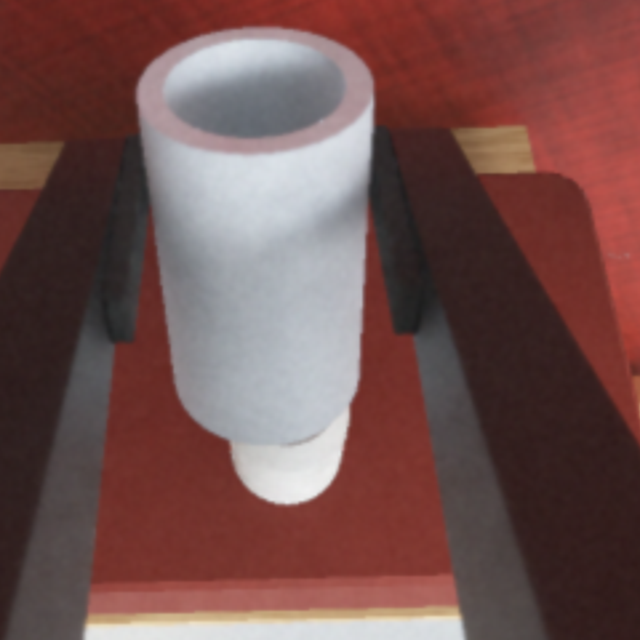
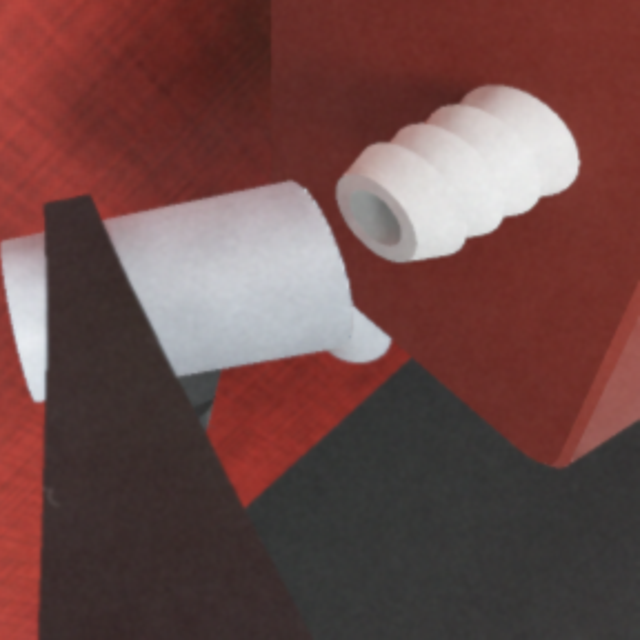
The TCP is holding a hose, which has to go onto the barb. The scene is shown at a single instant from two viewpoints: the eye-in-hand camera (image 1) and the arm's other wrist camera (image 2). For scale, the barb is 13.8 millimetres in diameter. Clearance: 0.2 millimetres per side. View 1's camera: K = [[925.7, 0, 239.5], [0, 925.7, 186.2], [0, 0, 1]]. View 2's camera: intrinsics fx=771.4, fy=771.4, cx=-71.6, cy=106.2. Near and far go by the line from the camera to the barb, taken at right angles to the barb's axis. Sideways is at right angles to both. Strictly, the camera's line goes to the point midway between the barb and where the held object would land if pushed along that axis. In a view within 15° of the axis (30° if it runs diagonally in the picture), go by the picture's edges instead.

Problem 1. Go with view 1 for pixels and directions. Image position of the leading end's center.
(266, 370)
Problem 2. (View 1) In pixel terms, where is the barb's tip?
(287, 396)
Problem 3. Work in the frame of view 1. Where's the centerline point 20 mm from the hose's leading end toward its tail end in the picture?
(260, 218)
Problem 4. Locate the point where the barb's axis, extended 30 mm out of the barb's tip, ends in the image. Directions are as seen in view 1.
(290, 276)
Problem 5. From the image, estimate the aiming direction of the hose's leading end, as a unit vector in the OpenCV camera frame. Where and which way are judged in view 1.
[0.04, 0.78, 0.62]
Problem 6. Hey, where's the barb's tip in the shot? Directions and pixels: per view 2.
(374, 217)
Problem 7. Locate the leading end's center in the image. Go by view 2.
(315, 261)
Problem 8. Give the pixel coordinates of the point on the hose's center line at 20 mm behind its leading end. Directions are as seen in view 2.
(135, 296)
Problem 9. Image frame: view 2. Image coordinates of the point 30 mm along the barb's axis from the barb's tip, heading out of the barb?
(144, 345)
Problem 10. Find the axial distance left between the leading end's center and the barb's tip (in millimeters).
8
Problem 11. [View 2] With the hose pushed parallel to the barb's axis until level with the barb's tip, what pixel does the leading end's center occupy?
(371, 229)
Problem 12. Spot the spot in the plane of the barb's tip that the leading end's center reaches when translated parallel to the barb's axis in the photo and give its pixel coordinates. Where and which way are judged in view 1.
(267, 395)
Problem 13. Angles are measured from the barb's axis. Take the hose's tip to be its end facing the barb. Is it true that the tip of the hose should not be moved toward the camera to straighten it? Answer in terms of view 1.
Yes
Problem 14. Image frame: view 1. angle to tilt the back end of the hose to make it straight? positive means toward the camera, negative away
+21°
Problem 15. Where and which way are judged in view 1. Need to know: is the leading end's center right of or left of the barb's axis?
Left
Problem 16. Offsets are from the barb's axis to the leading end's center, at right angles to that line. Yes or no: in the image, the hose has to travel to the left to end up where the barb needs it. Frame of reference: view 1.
No
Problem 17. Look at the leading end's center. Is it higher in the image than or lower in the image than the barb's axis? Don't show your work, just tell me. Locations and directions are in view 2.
Lower
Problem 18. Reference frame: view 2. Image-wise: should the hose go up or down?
Up
